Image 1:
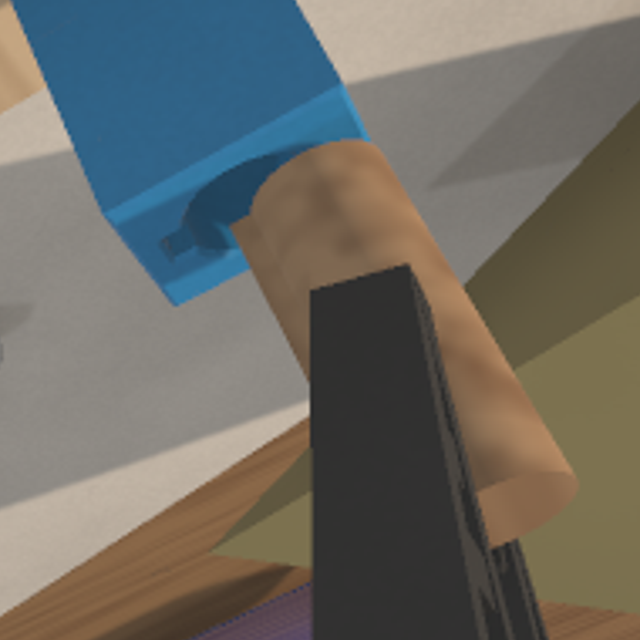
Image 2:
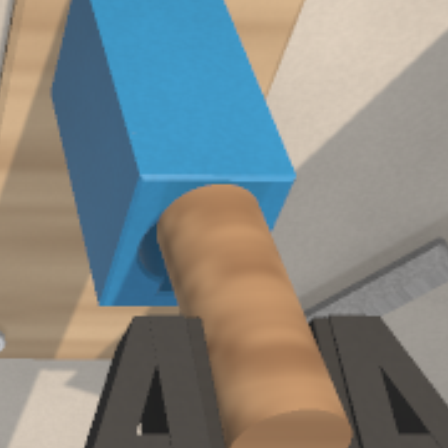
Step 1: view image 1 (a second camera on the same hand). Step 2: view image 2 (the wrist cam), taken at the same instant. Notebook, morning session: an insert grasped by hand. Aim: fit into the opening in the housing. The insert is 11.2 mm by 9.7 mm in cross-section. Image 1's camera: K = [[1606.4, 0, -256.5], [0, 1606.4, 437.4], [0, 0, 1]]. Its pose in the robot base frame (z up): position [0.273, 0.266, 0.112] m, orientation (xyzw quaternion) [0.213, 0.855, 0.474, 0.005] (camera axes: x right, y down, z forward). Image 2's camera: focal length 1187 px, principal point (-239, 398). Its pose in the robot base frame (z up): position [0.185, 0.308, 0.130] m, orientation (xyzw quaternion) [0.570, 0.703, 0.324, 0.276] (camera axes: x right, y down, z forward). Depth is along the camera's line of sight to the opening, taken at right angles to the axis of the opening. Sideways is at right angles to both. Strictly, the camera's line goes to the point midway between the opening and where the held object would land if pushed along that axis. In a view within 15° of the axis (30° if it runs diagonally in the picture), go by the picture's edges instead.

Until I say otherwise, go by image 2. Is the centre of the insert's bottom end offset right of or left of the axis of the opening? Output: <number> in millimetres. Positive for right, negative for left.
2.0
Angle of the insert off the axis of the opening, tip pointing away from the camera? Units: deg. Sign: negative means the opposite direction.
0.1
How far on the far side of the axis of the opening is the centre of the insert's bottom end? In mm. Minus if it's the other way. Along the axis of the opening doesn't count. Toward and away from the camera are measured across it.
-3.9
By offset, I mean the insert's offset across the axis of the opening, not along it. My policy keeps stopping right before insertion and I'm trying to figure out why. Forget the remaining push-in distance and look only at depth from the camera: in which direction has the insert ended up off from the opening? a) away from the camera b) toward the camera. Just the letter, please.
b
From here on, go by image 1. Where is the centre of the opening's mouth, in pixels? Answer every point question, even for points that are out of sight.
(253, 207)
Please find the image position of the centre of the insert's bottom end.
(317, 188)
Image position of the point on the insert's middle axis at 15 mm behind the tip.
(409, 354)
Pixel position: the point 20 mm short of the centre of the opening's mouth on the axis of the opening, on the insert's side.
(366, 429)
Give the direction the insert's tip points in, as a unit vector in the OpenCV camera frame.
[-0.21, -0.81, 0.54]
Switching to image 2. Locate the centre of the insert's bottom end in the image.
(207, 222)
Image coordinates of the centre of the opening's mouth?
(192, 247)
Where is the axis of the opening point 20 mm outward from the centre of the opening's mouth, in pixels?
(240, 400)
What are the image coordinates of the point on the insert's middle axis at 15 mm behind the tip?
(248, 335)
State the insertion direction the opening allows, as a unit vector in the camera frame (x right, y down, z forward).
[0.02, -0.77, 0.64]
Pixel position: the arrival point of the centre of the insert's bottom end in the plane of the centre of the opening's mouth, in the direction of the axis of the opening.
(204, 214)
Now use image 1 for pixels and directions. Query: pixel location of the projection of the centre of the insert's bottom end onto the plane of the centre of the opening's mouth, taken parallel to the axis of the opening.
(310, 176)
